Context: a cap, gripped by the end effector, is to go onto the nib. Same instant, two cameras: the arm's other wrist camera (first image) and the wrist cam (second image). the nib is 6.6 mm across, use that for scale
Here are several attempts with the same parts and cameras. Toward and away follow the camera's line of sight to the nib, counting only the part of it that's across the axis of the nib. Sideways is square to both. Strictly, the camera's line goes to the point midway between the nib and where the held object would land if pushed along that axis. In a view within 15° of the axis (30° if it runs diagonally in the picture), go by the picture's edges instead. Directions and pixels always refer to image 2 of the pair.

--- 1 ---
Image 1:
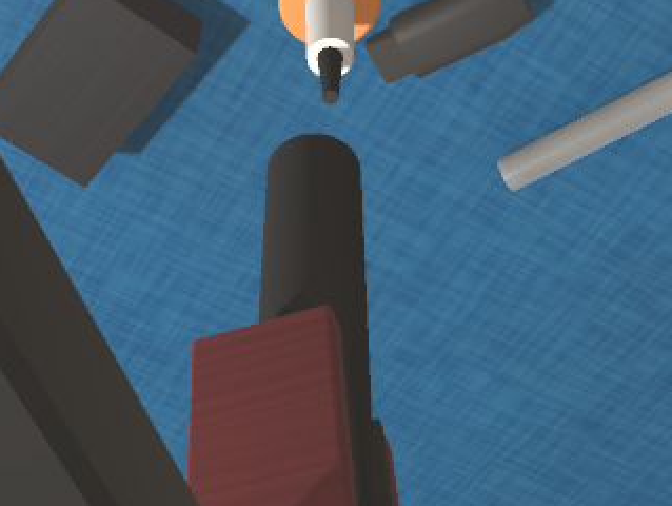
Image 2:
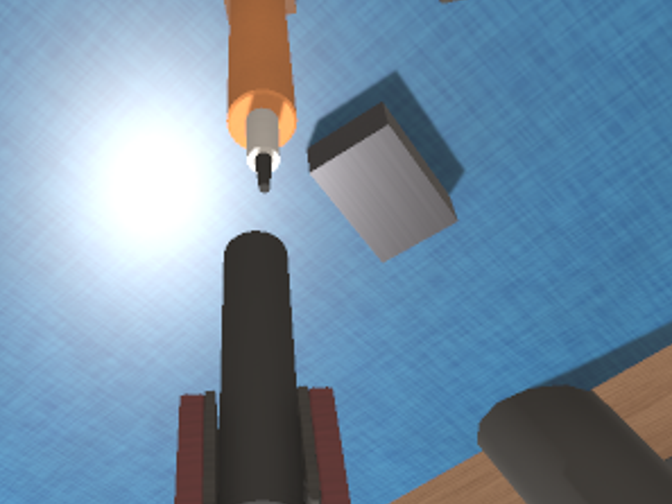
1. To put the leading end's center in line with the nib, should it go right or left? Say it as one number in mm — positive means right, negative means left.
2
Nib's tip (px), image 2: (264, 188)
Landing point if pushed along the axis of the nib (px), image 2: (254, 195)

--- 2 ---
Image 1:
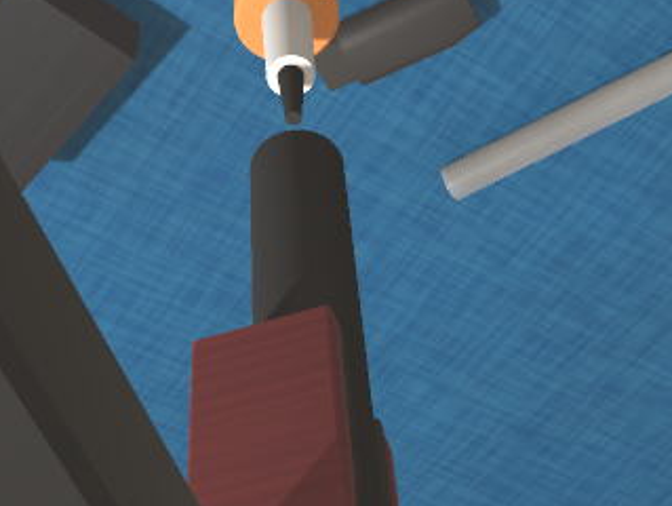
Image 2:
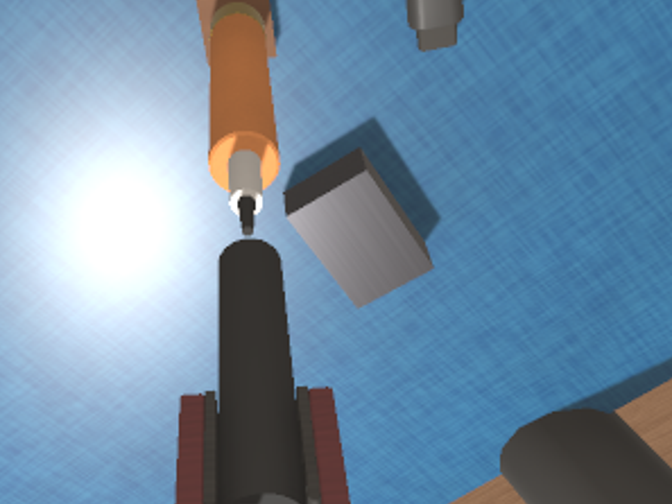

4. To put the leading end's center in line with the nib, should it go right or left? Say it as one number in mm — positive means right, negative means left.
0
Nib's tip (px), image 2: (247, 231)
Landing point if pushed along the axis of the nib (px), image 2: (247, 231)

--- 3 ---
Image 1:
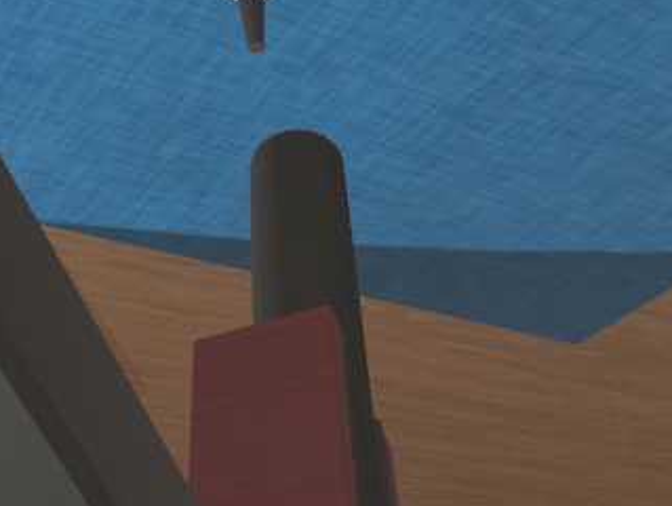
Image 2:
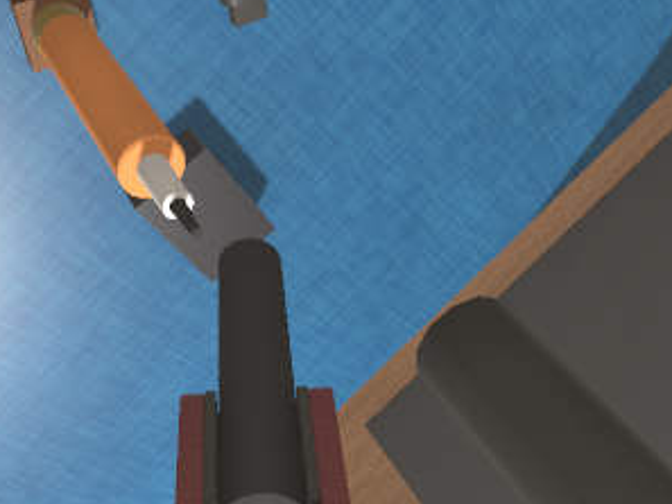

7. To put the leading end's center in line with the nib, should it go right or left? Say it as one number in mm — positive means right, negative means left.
-4
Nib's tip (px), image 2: (196, 233)
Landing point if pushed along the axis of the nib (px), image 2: (216, 217)

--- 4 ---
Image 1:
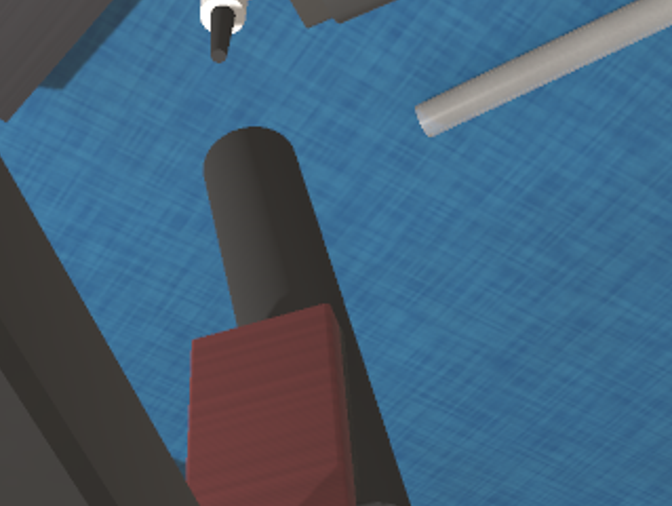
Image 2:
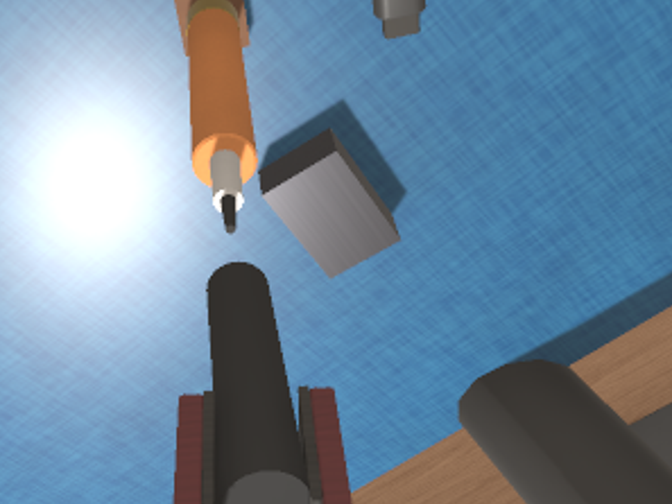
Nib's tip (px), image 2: (230, 229)
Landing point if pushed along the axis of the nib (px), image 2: (230, 208)
